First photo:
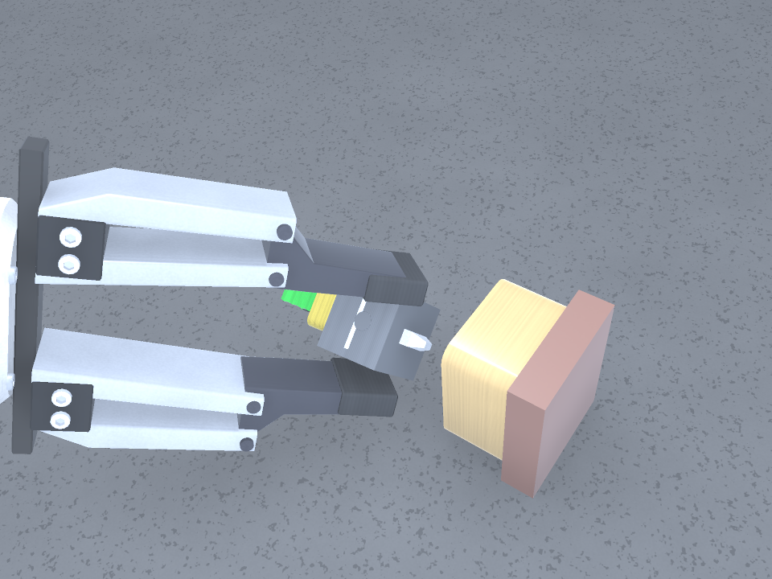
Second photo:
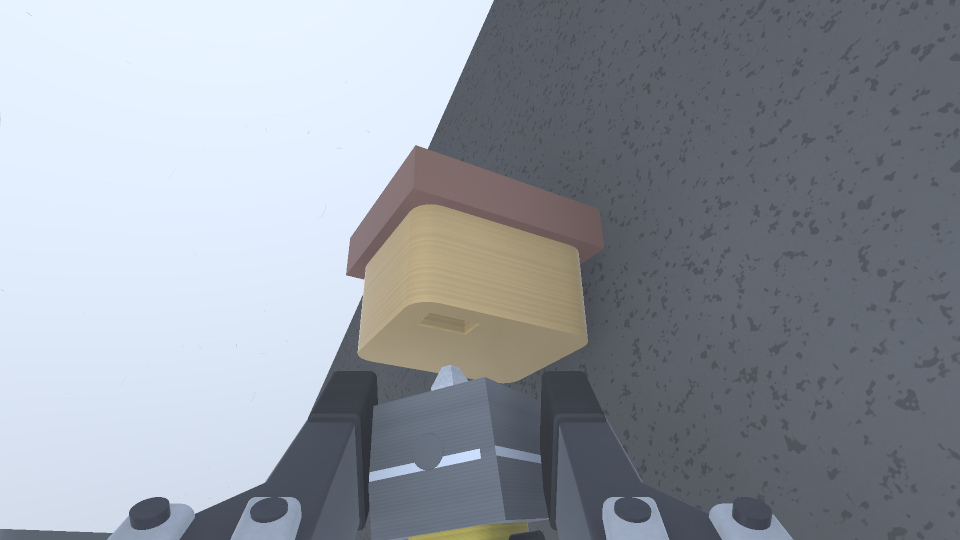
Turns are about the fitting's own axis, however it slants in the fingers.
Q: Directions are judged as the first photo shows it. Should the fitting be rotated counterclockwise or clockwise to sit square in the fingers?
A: Counterclockwise

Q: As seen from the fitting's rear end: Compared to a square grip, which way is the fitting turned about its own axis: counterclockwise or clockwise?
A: Counterclockwise

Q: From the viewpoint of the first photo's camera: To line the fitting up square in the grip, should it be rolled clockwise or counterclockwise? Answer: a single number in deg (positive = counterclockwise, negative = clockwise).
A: 26
